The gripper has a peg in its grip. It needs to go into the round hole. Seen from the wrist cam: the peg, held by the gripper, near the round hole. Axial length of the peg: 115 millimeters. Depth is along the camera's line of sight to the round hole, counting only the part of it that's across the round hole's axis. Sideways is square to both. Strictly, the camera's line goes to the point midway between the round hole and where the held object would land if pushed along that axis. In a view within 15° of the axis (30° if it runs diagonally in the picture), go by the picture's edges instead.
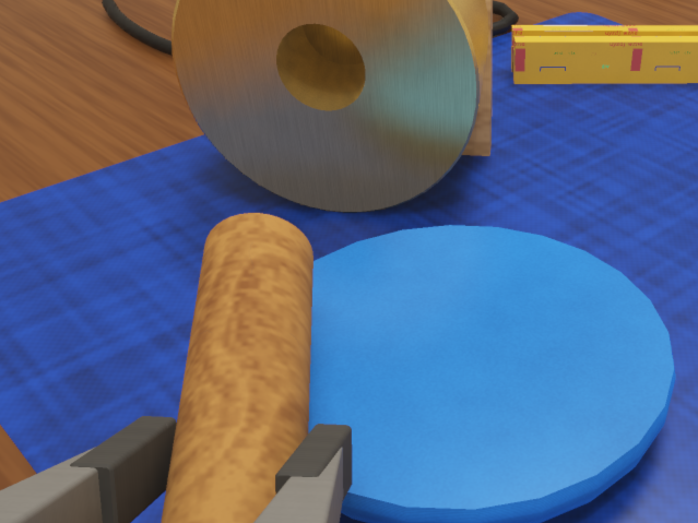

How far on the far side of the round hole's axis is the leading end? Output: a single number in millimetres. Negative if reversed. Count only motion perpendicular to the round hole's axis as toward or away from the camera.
9.6
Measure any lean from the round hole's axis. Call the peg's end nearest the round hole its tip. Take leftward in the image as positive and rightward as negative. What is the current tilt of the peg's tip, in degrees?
11°
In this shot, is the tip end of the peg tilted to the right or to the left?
It's tilted to the left.
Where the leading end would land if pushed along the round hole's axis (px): (326, 103)
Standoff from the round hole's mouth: 81.8 mm
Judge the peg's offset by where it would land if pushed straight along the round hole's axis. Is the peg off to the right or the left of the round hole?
It's off to the right.
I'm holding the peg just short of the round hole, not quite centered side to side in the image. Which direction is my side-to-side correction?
Leftward.
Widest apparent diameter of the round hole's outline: 95 px
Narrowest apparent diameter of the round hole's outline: 80 px
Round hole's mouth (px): (321, 68)
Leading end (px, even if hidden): (260, 250)
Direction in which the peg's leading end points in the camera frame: [-0.15, -0.74, 0.65]
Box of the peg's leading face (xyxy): [214, 214, 305, 282]
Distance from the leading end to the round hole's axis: 11.2 mm
